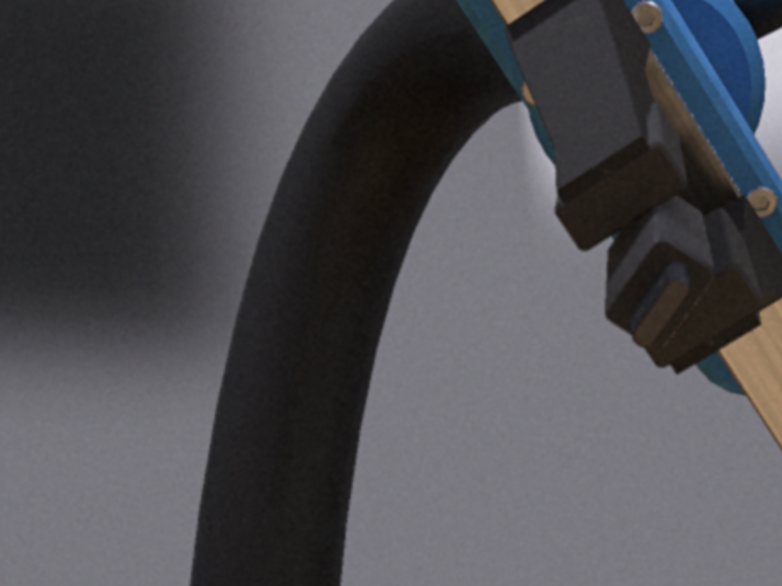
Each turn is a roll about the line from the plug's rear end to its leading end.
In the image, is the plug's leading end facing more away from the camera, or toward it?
Toward

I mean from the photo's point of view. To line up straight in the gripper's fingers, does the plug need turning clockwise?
Yes

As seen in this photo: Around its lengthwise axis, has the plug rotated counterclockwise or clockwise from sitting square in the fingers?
Counterclockwise

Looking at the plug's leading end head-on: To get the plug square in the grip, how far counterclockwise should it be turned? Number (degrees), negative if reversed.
-23

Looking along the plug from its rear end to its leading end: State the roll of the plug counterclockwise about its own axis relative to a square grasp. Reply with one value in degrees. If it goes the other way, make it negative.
-23
